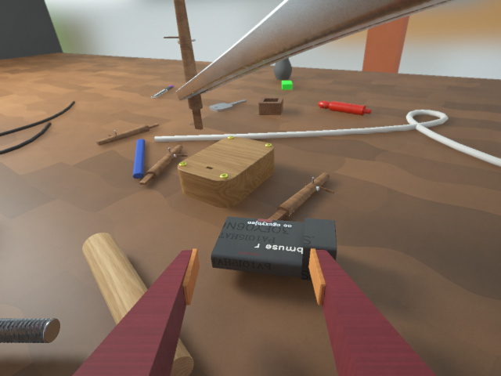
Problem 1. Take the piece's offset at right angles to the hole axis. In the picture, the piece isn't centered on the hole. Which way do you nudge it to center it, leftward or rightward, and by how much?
Rightward, 3 mm

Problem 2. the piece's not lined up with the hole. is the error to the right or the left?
to the left

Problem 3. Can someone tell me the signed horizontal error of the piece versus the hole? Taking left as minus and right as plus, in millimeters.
-3 mm
